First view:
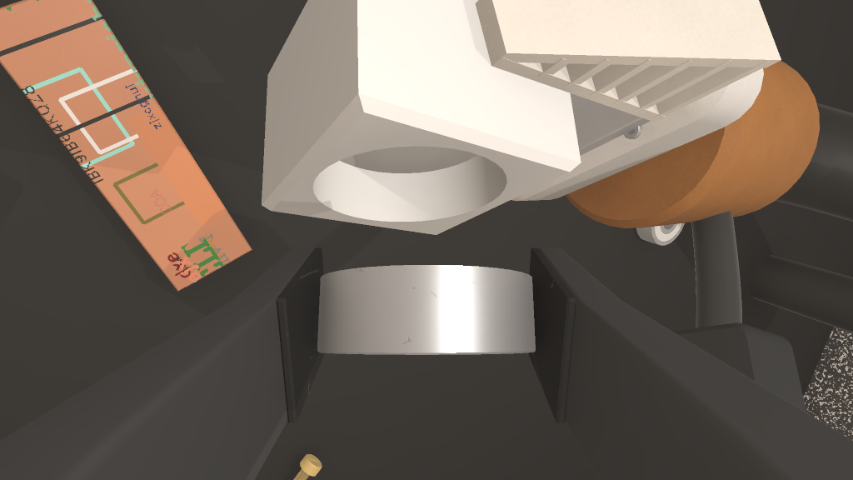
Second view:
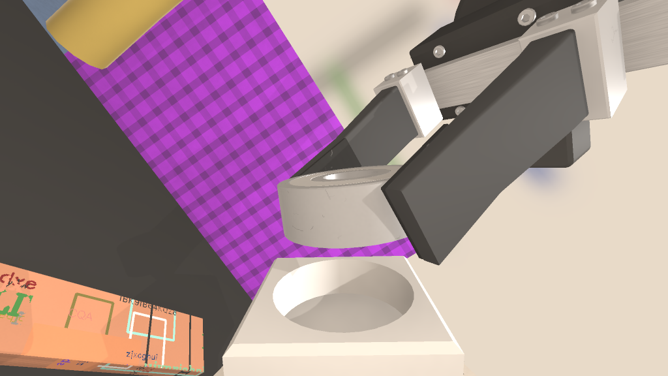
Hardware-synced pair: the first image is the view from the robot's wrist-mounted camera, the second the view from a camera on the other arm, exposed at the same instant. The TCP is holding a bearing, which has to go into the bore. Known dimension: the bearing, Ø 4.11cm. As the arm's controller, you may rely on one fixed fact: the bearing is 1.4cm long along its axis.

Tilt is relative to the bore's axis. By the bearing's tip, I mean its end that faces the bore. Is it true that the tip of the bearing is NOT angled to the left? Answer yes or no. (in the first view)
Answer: yes
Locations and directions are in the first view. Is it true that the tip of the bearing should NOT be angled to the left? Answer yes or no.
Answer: no
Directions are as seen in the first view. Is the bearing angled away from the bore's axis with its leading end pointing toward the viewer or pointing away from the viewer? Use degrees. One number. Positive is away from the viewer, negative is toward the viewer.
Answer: -4
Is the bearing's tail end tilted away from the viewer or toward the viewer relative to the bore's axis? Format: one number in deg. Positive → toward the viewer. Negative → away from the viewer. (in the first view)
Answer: -4
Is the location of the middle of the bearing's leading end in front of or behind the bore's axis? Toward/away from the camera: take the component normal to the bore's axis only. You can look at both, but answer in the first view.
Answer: in front
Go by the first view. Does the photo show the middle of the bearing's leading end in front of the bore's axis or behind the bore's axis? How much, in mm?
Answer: in front, 3.2 mm
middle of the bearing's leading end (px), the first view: (426, 280)
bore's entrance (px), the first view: (410, 191)
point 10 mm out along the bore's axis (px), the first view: (412, 235)
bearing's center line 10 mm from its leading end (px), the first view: (426, 332)
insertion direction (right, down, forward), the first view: [-0.05, -0.96, 0.28]
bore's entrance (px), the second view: (342, 287)
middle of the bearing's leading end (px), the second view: (355, 221)
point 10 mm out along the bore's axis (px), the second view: (342, 255)
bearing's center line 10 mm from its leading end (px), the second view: (351, 187)
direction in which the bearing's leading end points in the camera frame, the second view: [0.11, 0.98, 0.16]
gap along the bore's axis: 20.5 mm
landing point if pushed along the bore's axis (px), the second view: (355, 287)
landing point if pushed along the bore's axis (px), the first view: (421, 185)
